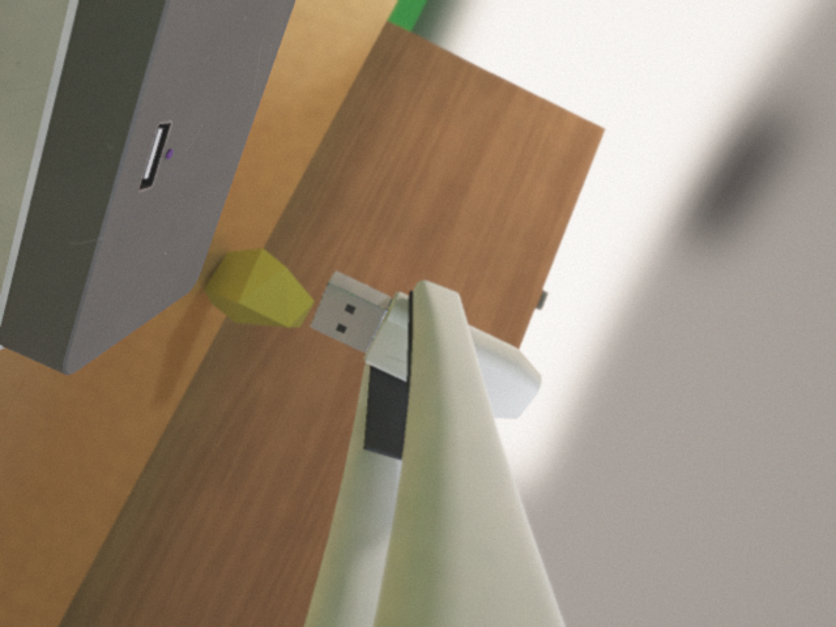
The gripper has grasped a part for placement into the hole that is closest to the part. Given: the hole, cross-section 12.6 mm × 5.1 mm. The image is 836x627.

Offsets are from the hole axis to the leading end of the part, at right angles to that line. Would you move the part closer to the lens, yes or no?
Yes
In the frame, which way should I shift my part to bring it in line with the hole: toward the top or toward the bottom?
top
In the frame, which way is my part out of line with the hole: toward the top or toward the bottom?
bottom
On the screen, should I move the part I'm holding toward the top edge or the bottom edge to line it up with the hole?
top
